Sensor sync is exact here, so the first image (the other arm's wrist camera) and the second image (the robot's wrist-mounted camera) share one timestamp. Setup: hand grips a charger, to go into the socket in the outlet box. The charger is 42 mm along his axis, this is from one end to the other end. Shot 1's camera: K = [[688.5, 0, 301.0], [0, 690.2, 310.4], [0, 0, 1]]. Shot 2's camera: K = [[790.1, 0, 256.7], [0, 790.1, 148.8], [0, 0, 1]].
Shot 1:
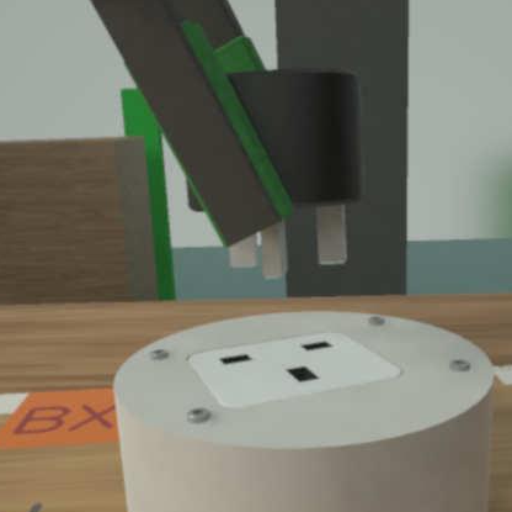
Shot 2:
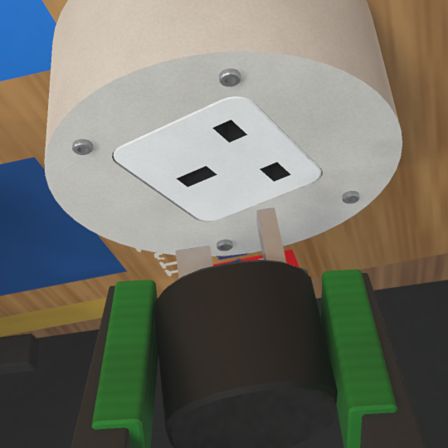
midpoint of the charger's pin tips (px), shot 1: [281, 270]
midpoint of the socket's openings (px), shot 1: [290, 364]
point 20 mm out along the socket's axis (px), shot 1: [287, 283]
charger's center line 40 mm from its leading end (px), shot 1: [270, 91]
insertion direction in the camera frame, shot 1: [0.03, 0.96, 0.27]
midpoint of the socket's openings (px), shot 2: [221, 166]
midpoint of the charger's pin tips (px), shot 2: [225, 246]
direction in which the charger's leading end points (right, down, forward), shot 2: [-0.16, -0.78, 0.60]
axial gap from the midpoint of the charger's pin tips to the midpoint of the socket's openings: 23.4 mm
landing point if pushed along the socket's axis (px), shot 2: [218, 164]
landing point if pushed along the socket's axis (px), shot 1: [285, 365]
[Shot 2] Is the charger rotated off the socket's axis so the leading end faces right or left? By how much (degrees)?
left, 4°
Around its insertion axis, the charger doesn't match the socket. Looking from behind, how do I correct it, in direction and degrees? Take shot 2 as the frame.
Counter-clockwise by 30°
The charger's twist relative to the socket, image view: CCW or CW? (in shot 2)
CW
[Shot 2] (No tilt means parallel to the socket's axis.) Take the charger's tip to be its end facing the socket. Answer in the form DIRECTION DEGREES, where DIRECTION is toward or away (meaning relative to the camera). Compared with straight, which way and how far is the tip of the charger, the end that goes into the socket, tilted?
away 2
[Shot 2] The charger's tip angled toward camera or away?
away
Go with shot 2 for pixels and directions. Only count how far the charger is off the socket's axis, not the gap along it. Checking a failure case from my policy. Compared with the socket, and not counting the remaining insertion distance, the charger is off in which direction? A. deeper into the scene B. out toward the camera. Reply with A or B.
B
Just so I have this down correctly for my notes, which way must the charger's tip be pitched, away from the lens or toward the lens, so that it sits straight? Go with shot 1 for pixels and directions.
Away
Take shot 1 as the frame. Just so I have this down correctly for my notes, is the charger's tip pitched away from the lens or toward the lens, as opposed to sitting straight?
Toward
